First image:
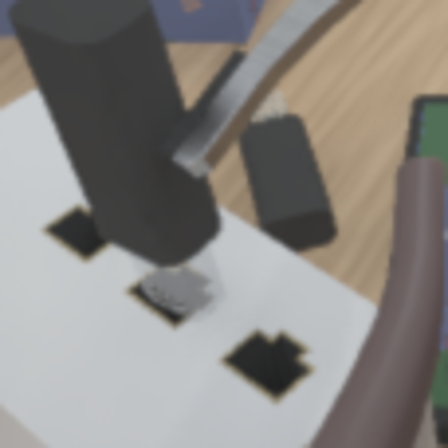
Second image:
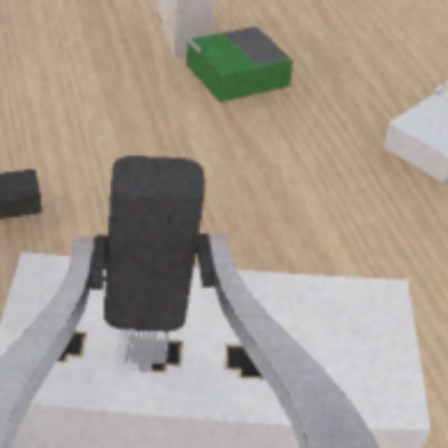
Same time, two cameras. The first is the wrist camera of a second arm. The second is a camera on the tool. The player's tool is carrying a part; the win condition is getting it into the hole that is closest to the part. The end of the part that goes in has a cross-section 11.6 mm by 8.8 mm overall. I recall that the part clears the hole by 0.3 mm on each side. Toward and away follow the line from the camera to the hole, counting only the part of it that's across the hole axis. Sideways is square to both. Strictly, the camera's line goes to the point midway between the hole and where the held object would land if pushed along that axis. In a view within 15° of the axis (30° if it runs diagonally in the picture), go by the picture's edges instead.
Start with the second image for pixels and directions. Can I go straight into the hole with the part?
No. Swing the part's upper end 3 deg left, pivoting on its lower end. Roll it 6 deg clockwise, as seen from its upper end. Move the part 3.4 mm right and 1.0 mm away from the camera. Then push it straight in.
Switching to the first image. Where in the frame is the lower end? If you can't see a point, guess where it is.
[187, 297]
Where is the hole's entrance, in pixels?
[168, 294]
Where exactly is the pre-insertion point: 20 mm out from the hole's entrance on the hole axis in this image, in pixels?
[137, 206]
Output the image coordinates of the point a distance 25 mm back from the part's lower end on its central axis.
[143, 180]
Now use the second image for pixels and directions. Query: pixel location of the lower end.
[140, 352]
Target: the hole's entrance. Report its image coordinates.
[154, 351]
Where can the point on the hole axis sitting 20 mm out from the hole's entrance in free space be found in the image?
[156, 294]
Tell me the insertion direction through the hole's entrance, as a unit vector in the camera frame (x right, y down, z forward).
[-0.02, 0.82, 0.58]
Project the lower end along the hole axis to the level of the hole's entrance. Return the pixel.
[140, 353]
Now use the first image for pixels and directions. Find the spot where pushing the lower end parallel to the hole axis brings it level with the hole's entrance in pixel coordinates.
[187, 299]
